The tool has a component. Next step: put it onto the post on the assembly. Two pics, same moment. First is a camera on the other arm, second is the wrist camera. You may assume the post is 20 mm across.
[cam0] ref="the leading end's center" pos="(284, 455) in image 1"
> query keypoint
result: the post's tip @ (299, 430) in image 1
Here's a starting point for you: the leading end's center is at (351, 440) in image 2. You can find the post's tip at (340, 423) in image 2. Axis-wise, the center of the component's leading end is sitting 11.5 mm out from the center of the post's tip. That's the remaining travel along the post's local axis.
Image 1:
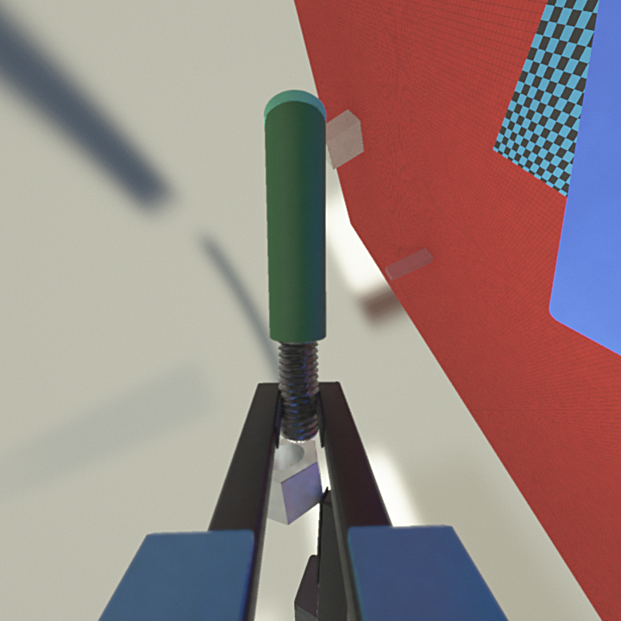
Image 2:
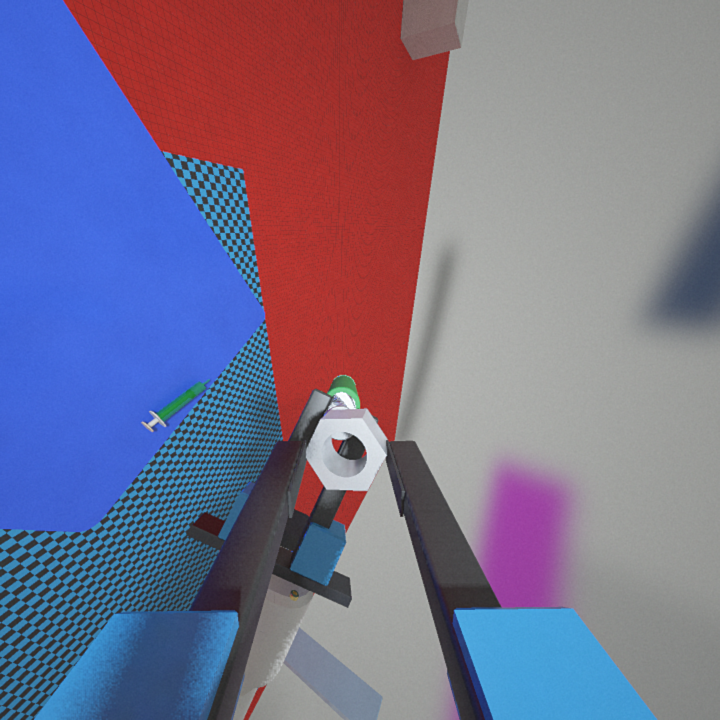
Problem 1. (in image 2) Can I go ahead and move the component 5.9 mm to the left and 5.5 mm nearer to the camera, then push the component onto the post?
No. Swing the component's back end 12° to the right and 2° nearer to the camera, pivoting on its leading end. Then make that move, and guide it straight on.
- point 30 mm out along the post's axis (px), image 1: (300, 486)
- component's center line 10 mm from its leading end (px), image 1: (287, 476)
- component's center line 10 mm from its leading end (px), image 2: (347, 448)
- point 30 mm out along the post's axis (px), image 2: (338, 442)
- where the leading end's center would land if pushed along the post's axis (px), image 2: (350, 433)
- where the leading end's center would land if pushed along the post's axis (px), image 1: (283, 433)
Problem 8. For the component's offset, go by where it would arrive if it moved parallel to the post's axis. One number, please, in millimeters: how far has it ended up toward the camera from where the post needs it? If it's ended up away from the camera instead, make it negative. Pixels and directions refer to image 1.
+2.2 mm
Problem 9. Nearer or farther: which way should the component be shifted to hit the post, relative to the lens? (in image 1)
Farther
